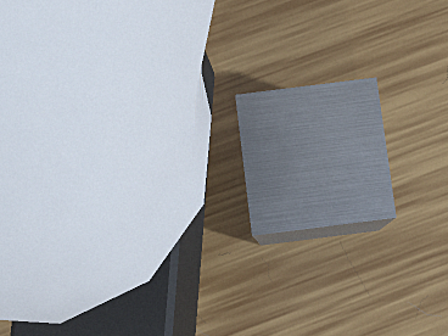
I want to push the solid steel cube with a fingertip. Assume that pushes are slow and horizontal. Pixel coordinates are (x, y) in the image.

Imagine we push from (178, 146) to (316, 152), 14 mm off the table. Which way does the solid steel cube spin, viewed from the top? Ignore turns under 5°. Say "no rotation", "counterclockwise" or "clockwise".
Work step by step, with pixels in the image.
In the image, it goes mostly right.
The center of mass is at (313, 168). Projected to the push's height, it's at (313, 174).
The push's line passes above the center of mass.
Pushing right, above the center of mass, turns it clockwise.
Answer: clockwise
